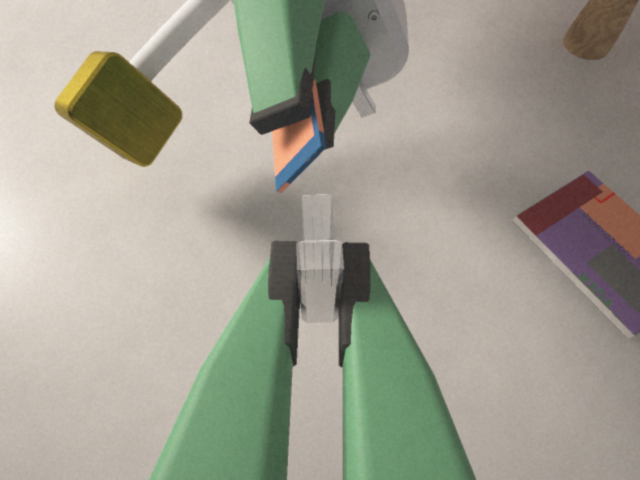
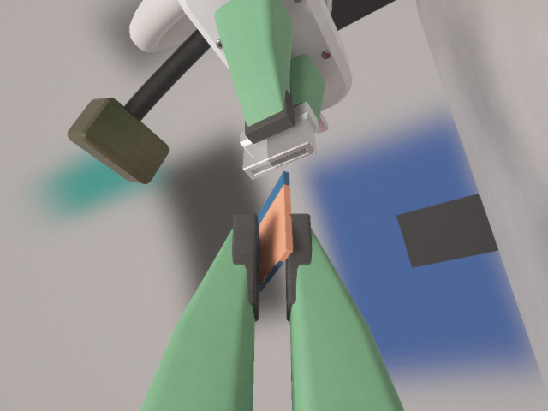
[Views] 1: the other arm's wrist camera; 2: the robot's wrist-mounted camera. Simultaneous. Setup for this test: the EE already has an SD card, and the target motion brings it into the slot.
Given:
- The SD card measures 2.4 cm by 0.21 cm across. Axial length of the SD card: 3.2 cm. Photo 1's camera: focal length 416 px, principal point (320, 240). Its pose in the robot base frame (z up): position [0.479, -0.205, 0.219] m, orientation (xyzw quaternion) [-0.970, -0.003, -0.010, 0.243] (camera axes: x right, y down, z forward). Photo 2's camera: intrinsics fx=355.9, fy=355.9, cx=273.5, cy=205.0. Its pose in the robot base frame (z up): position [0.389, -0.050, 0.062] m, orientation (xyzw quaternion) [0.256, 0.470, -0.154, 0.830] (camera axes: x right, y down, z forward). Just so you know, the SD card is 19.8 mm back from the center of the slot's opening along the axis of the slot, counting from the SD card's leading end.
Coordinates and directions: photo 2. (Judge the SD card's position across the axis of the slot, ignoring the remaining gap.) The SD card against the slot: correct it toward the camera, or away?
away
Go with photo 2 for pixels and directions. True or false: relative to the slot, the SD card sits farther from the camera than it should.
False
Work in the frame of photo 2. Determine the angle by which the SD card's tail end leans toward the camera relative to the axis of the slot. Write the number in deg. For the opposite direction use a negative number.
4
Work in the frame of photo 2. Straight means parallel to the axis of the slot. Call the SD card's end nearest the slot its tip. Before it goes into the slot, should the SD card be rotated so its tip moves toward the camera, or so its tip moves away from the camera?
It should be rotated so its tip moves toward the camera.
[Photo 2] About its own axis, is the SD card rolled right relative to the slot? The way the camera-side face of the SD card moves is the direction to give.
no
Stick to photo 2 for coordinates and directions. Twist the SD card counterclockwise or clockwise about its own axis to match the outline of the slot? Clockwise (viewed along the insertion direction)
clockwise
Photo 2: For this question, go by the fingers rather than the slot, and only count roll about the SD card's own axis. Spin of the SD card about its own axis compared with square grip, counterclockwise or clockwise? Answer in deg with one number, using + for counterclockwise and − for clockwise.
-23
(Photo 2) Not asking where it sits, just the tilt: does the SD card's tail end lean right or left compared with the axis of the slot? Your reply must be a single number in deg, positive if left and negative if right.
0
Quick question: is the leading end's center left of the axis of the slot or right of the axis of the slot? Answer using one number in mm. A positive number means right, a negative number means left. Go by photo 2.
-2
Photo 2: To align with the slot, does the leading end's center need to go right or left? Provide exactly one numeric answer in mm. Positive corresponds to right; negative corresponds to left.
2
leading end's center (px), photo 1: (300, 171)
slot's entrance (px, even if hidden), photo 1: (316, 224)
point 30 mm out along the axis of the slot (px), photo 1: (313, 147)
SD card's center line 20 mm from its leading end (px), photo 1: (295, 126)
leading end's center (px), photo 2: (272, 194)
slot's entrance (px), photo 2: (278, 162)
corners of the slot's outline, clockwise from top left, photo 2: (251, 171), (305, 149), (308, 153), (254, 174)
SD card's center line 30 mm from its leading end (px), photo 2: (272, 266)
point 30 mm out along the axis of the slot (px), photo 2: (280, 224)
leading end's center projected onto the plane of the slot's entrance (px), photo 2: (272, 155)
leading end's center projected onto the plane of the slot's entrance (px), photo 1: (301, 224)
